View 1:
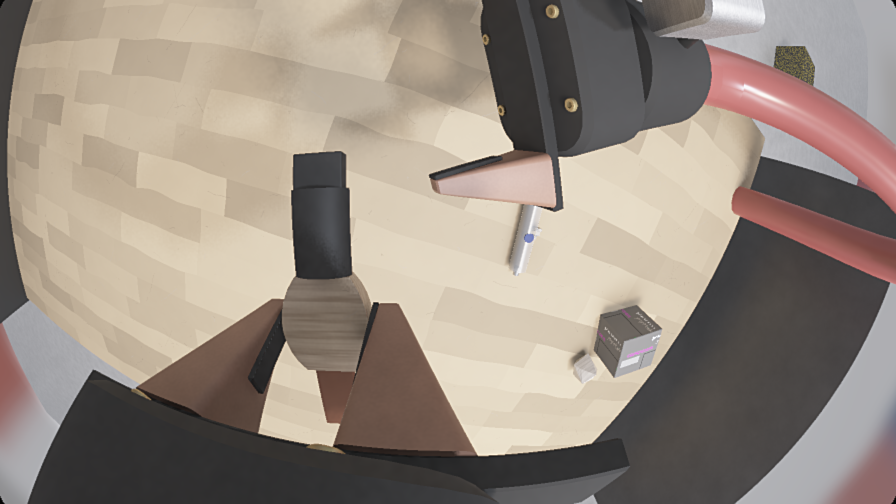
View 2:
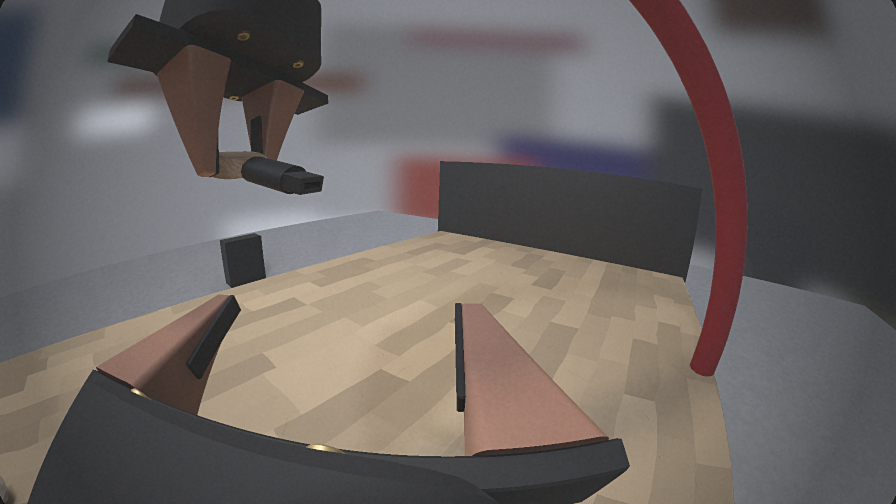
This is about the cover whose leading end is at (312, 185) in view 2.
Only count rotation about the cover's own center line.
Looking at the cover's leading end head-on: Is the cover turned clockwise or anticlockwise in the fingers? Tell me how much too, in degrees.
Anticlockwise, 6.5°

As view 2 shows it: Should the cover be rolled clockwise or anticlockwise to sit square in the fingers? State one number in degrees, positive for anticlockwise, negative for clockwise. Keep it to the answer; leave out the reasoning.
-6.5

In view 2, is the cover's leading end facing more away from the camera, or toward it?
Toward

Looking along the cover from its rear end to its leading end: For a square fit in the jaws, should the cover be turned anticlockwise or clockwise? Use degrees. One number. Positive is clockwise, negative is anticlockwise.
-6.5

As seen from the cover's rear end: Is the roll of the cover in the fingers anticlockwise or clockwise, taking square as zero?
Clockwise
